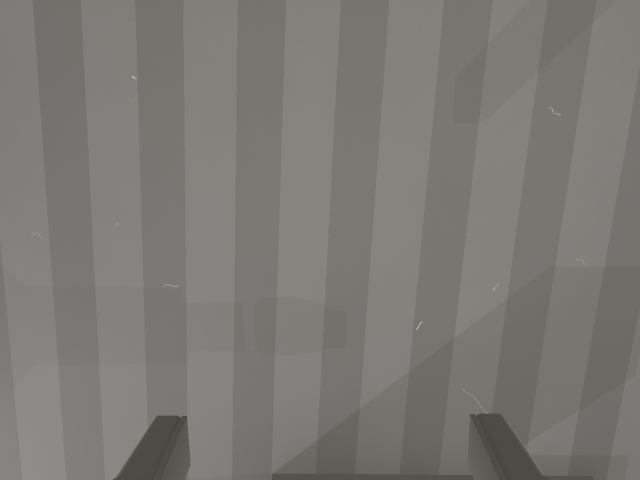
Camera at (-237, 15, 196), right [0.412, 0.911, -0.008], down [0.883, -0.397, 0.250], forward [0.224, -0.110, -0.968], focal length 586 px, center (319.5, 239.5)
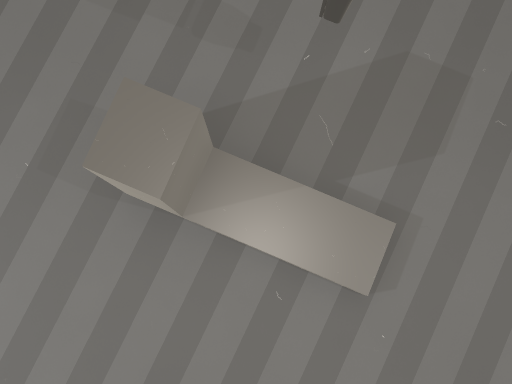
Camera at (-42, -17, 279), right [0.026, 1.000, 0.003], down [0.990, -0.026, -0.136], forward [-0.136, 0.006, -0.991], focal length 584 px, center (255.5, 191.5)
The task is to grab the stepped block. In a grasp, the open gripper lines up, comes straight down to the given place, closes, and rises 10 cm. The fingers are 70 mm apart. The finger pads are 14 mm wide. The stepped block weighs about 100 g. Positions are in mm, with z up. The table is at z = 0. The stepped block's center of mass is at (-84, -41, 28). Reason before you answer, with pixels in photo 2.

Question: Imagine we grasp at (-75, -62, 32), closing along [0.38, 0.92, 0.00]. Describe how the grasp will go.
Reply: Open fingertips: (70, 168) and (223, 226)
Their height above the table: 32 mm
Way in: clear.
The fingers overlap it by 42 mm from their tips.
Width at the pads: 30 mm
Once gripped, the pads press on it head-on.
Weight: about 100 g
Center of mass: (197, 176), 23 mm horizontally from the middle of where it's gripped
The pads can hold that.
Answer: It's held firmly, and lifts cleanly.
